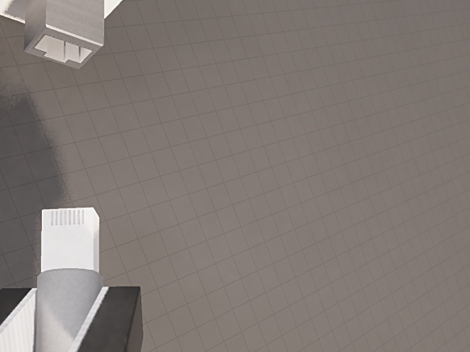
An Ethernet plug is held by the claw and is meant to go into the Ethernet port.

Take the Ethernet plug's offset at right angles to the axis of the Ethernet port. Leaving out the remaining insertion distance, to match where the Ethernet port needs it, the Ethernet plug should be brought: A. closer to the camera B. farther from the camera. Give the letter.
B

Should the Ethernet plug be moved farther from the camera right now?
Yes

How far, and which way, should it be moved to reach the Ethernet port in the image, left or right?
3.0 mm left

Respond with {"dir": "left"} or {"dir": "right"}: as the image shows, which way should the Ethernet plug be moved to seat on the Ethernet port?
{"dir": "left"}

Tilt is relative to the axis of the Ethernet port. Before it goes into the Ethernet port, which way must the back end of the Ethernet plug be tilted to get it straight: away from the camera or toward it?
The back end must be tilted 3° away from the camera.

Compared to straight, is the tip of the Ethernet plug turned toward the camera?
No

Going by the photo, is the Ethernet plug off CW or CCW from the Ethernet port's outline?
It's off 37° CCW.

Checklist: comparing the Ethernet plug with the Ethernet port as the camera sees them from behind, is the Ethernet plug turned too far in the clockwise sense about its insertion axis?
No

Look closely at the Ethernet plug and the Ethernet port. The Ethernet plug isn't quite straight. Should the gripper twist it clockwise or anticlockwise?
clockwise
